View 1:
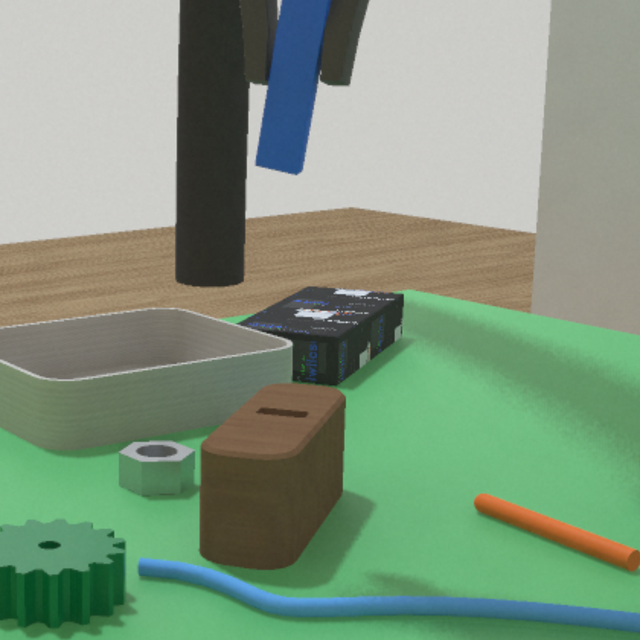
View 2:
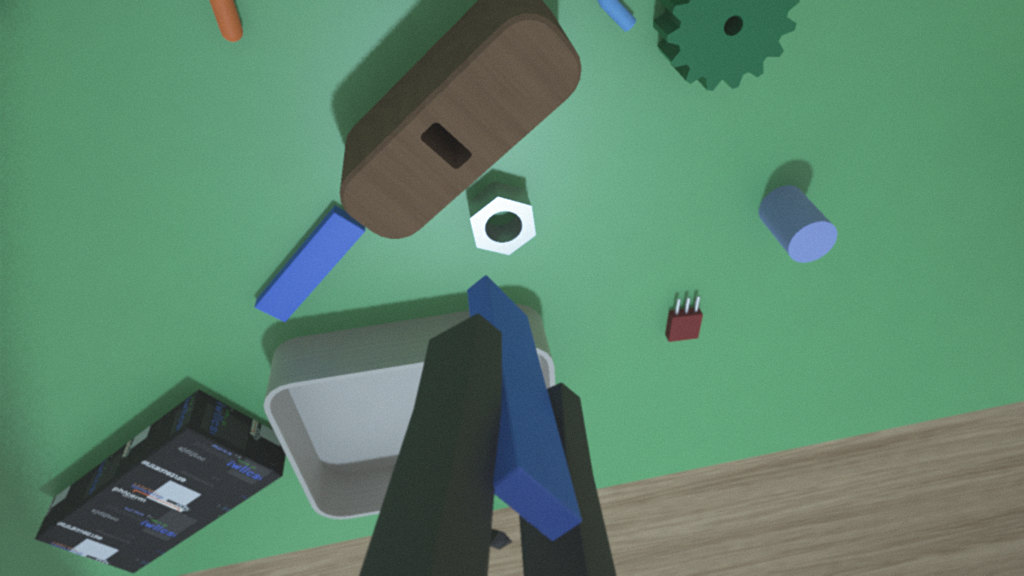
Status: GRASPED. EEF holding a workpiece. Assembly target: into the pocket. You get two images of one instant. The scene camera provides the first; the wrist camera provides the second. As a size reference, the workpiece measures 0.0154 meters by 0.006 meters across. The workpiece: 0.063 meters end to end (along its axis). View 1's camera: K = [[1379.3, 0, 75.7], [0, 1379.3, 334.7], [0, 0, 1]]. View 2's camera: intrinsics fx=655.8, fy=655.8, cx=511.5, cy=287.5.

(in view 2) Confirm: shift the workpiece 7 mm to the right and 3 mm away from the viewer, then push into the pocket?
No. That move goes the wrong way. Swing the workpiece's rear end 12.1 deg away from the viewer, pivoting on its tip. Twist it 3.5 deg anticlockwise, as seen from its rear end. Move the workpiece 7 mm to the left and 3 mm away from the viewer. Then slide it straight in.
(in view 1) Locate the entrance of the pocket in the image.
(282, 412)
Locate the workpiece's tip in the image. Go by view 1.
(278, 168)
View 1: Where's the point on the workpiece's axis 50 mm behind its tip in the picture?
(303, 20)
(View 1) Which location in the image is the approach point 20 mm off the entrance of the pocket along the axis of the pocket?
(283, 357)
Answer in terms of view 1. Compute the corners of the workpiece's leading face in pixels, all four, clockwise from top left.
(254, 165), (260, 162), (302, 172), (297, 175)
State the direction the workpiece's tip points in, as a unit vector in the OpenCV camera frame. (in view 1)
[-0.11, 0.92, 0.38]
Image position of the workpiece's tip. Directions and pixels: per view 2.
(497, 303)
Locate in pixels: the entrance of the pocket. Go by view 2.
(446, 146)
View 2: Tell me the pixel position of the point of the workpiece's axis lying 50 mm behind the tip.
(525, 447)
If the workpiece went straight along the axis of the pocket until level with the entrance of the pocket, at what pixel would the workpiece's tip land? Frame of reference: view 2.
(465, 135)
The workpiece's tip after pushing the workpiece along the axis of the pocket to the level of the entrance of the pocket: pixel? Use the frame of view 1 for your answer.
(272, 417)
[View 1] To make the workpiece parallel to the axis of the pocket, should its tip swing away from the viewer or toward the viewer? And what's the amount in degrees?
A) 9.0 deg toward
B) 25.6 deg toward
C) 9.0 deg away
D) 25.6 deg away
A
